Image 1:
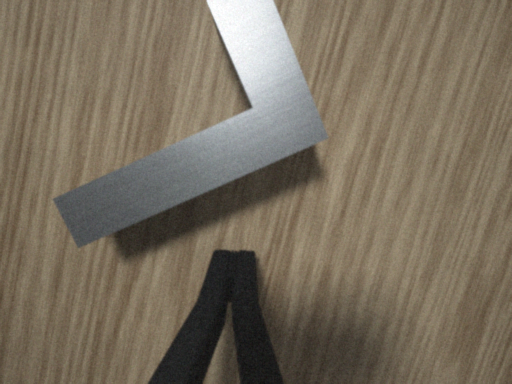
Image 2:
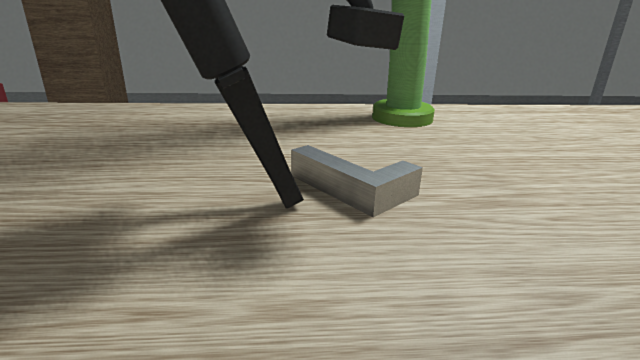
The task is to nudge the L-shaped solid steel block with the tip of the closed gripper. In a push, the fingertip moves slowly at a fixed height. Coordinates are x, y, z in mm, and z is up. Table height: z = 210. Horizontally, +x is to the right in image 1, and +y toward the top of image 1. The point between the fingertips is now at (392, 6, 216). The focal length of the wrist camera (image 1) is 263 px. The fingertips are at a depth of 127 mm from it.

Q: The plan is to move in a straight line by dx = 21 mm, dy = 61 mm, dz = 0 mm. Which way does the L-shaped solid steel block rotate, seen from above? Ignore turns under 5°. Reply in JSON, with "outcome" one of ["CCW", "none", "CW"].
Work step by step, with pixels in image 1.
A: The push goes from (234, 263) to (279, 134).
In image 1, it goes mostly up.
The center of mass is at (212, 138).
The push's line passes right of the center of mass.
Pushing up, right of the center of mass, turns it counterclockwise.
Answer: {"outcome": "CCW"}

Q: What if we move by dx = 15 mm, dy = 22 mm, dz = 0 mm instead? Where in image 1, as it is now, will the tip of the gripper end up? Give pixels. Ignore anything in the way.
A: (265, 218)
